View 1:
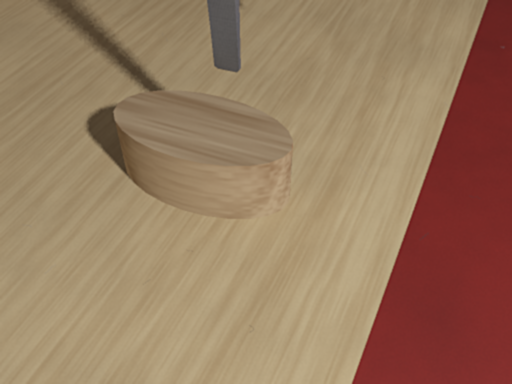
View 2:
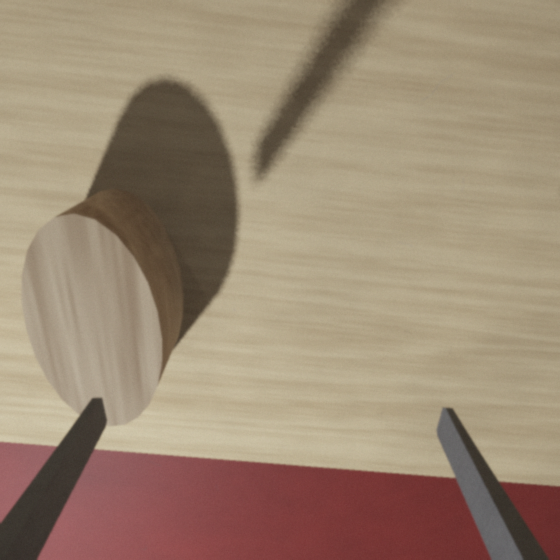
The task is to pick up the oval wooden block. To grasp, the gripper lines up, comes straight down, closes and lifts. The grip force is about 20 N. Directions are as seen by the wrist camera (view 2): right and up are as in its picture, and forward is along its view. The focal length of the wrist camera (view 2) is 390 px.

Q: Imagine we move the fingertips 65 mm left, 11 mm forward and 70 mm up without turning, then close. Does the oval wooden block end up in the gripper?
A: No
